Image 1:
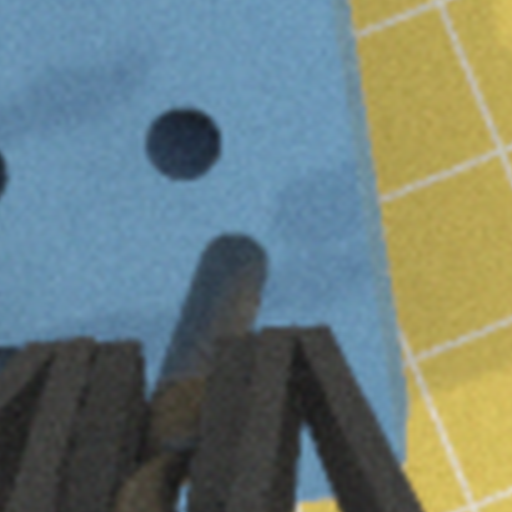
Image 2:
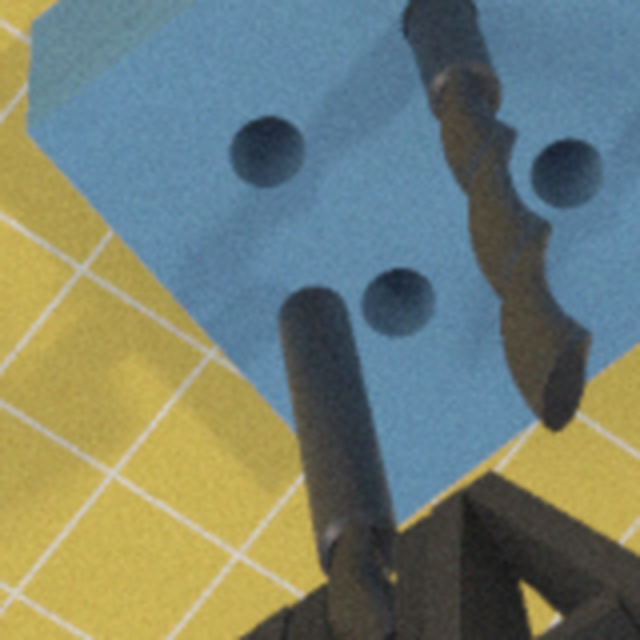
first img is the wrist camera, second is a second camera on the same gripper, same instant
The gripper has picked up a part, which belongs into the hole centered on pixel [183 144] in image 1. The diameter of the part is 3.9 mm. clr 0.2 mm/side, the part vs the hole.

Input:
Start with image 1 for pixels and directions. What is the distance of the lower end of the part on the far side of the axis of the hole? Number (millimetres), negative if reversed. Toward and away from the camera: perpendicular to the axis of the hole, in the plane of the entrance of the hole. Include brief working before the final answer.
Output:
Image 1: leading end at (234, 264), hole at (183, 144)
Image 2: leading end at (312, 315), hole at (398, 303)
Let g be the gap along the axis, d the offset away from image 1's camera, and s the offset to the right in image 1
s ≈ 4.7 mm
In image 1 it looks 5.3 mm out along the axis: 0.26 g + 0.97 d - 0.05 s = 5.3
In image 2 it looks -0.5 mm out along the axis: 0.5 g - 0.87 d = -0.5
Solving: g = 6.1 mm, d = 4.1 mm
So: 4.1

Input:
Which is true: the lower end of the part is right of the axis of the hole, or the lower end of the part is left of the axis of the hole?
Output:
right

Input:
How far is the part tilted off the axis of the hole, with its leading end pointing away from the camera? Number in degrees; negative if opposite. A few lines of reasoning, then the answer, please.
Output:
If it were straight, the part would be seen about 17° from end-on
It's seen about 18° from end-on
Its back end leans 18 - 17 = 1° away from the camera, so its leading end points towards the camera
So: -1

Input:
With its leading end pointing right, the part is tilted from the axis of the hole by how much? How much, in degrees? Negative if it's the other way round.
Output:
1

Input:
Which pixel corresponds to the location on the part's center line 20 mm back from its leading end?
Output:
(194, 391)

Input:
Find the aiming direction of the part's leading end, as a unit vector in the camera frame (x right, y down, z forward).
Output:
[-0.02, -0.12, 0.99]

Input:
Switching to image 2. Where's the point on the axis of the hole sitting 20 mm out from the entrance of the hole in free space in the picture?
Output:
(446, 507)

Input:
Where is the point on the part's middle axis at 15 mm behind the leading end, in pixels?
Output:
(342, 463)

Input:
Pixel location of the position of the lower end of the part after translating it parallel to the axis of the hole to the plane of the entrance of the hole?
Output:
(303, 260)

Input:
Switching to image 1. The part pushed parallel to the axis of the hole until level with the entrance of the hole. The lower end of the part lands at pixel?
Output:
(242, 234)

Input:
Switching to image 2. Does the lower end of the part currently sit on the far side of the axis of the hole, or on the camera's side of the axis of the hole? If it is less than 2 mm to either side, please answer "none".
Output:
camera's side

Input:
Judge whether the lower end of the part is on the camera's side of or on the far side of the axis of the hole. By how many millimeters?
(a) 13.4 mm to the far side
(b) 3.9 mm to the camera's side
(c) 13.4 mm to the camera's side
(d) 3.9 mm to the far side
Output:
b

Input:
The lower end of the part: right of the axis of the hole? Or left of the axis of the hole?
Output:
left
